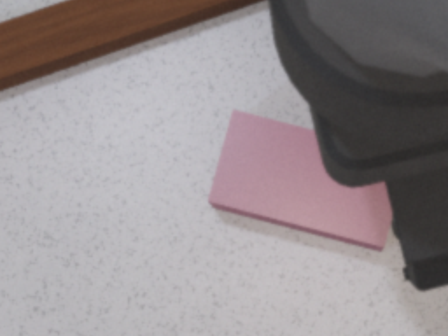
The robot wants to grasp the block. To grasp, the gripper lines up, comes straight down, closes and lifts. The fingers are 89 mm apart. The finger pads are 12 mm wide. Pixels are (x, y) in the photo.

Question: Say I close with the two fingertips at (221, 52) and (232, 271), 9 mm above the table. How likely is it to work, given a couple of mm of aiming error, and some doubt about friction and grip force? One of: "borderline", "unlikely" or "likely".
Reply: borderline
